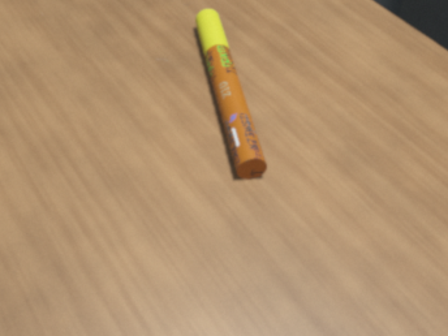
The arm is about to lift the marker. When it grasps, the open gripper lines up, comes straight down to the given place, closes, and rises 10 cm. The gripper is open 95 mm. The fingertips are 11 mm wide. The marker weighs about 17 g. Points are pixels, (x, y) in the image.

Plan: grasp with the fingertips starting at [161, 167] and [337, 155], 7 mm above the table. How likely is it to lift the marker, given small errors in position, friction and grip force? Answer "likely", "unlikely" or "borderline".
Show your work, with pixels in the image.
Way in: clear.
The fingers overlap it by 9 mm from their tips.
Width at the pads: 15 mm
Once gripped, the pads press on it head-on.
Weight: about 17 g
Center of mass: [226, 84], 64 mm horizontally from the middle of where it's gripped
The pads can hold that.
Answer: likely
